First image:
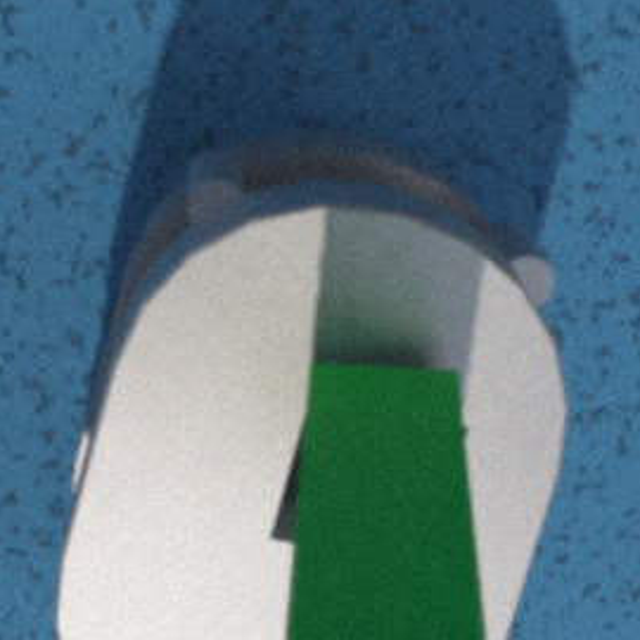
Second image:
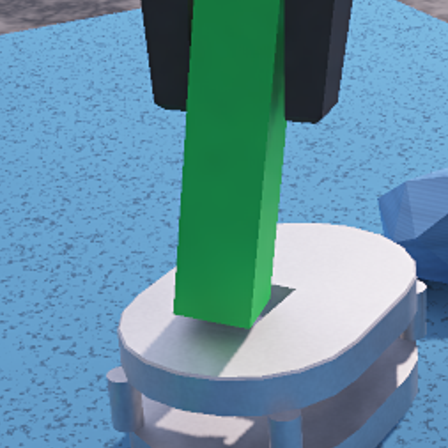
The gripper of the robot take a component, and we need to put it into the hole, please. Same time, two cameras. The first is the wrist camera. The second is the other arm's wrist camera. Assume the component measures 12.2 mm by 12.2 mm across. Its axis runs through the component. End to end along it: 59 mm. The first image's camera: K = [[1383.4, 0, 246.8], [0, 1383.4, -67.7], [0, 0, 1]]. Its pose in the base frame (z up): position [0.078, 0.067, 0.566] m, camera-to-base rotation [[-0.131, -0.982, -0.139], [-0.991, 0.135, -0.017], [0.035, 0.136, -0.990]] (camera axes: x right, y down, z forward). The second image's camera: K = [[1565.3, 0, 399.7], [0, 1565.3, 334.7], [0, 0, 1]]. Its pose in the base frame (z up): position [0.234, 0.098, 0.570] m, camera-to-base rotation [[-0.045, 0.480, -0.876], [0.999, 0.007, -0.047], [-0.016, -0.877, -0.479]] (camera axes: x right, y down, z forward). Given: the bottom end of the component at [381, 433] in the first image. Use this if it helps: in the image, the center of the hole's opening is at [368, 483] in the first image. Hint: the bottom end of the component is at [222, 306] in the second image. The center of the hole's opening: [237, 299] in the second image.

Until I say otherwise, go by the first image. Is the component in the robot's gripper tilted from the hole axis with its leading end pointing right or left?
right
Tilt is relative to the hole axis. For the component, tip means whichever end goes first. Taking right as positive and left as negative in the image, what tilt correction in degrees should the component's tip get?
-8°
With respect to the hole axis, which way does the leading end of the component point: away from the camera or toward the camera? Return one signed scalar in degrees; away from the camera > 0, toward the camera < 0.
-3
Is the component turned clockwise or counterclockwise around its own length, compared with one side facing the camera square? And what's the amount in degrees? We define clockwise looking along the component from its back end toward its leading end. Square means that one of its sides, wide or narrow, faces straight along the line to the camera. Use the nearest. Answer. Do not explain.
2° clockwise
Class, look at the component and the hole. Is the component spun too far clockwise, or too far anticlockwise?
anticlockwise
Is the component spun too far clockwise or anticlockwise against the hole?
anticlockwise
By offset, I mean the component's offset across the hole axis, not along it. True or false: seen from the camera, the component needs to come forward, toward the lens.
False
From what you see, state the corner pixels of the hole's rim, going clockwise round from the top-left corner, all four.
[311, 389], [469, 427], [424, 575], [268, 539]
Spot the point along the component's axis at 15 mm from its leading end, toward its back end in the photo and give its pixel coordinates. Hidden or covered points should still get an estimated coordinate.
[382, 549]
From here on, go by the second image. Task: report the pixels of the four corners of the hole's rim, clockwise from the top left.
[176, 309], [222, 273], [296, 288], [253, 326]
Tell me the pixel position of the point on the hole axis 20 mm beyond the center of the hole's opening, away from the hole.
[228, 182]
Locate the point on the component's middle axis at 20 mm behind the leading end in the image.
[232, 185]
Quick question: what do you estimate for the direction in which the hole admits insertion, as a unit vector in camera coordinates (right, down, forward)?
[0.02, 0.88, 0.48]
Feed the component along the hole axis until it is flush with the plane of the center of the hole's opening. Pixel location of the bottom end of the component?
[223, 314]
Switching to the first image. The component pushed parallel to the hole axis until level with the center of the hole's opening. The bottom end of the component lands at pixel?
[379, 424]
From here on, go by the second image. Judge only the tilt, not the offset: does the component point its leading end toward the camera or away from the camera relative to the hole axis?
toward
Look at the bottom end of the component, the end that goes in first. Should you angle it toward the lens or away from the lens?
away
